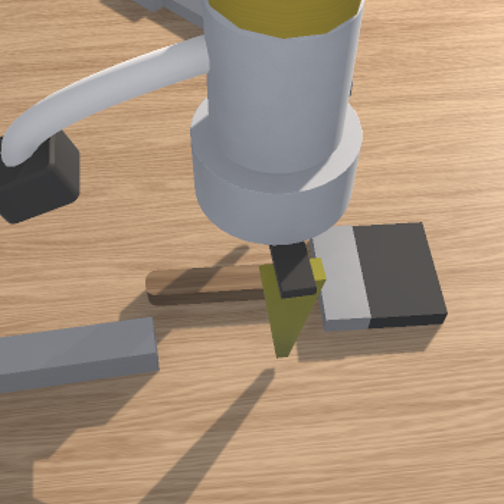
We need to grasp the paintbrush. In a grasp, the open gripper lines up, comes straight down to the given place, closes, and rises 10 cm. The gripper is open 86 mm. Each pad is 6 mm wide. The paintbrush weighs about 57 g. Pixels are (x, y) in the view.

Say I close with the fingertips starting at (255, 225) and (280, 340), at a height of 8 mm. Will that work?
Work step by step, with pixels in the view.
Way in: clear.
The fingers overlap it by 4 mm from their tips.
Width at the pads: 18 mm
Once gripped, the pads press on it about 5° from head-on.
Weight: about 57 g
Center of mass: (328, 277), 38 mm horizontally from the middle of where it's gripped
The pads can hold that.
Answer: Yes
